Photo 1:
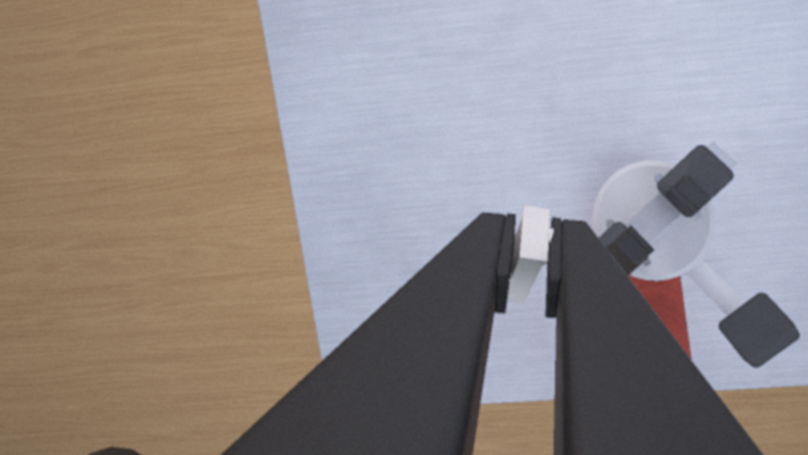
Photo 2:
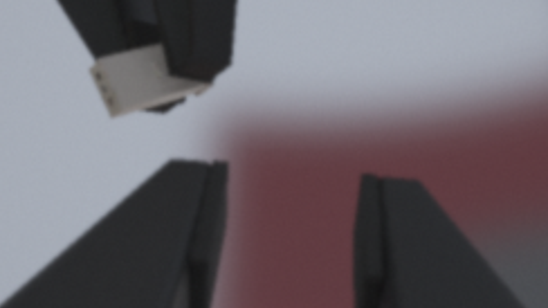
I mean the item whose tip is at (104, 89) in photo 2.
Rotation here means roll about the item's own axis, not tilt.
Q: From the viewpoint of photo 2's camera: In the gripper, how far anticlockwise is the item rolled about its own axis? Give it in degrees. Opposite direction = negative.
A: -1
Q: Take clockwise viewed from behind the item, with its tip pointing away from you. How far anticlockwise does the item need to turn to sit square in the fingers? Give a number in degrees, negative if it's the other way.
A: -1
